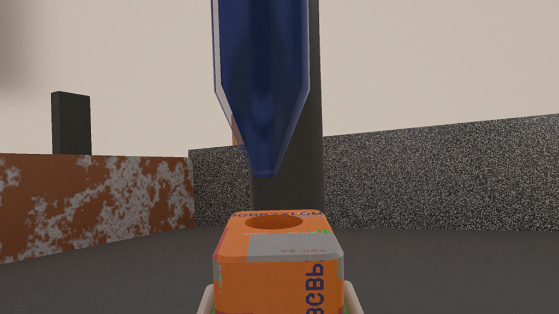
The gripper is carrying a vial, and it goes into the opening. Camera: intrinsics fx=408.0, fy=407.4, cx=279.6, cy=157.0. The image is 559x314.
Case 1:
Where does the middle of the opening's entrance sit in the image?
(273, 221)

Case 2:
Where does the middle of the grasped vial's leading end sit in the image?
(264, 175)

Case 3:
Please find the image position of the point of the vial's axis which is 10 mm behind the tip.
(262, 93)

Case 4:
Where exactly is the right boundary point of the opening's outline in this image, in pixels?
(303, 220)

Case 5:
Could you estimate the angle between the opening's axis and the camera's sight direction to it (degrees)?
76 degrees

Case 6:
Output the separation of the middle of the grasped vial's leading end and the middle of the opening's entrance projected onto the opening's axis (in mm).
18 mm

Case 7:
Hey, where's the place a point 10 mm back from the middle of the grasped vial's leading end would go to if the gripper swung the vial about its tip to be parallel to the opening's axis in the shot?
(262, 93)

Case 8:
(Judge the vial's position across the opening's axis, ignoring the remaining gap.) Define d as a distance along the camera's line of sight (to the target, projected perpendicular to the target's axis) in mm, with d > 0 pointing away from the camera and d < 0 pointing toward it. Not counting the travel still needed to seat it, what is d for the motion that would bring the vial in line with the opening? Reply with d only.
47

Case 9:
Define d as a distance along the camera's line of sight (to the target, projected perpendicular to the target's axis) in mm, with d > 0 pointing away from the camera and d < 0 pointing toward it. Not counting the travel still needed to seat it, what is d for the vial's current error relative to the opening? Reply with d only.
-47

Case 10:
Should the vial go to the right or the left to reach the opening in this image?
The right

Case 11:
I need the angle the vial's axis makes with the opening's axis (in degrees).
0 degrees
